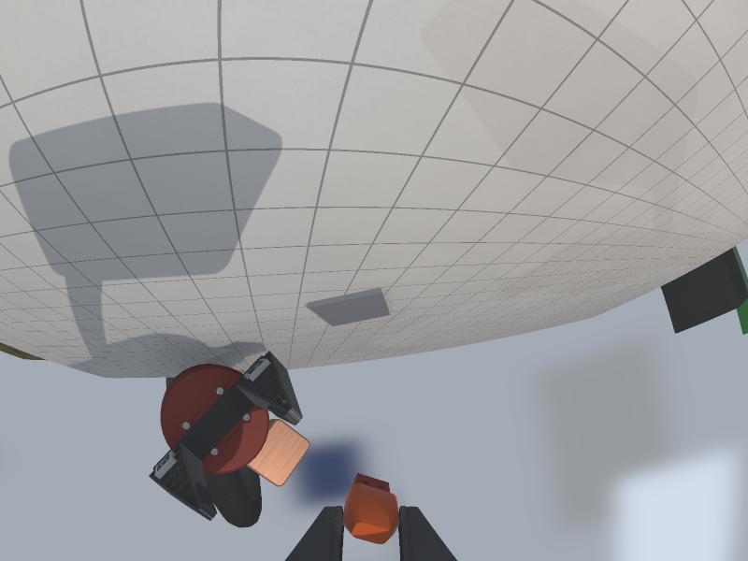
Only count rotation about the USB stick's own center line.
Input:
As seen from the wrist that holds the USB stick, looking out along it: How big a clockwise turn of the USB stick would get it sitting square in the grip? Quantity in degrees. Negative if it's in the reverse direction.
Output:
-21
